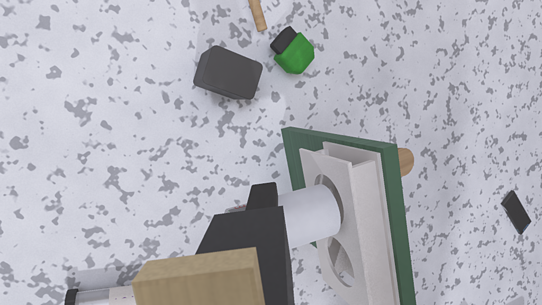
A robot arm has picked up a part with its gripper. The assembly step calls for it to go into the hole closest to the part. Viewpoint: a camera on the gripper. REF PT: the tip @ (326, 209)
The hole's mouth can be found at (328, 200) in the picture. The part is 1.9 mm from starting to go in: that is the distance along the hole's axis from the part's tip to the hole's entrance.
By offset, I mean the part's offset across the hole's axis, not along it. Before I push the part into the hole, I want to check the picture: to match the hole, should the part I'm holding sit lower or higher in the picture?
higher
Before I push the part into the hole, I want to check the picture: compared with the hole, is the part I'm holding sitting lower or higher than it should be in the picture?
lower
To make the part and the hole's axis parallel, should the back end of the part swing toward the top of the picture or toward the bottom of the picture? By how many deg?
3° down
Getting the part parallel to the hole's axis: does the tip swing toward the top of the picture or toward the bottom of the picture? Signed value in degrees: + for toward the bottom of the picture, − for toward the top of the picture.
-3
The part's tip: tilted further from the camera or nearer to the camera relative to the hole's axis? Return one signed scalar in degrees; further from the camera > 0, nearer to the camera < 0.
+1
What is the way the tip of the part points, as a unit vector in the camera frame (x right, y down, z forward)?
[0.92, -0.19, 0.34]
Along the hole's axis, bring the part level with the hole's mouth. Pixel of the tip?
(329, 207)
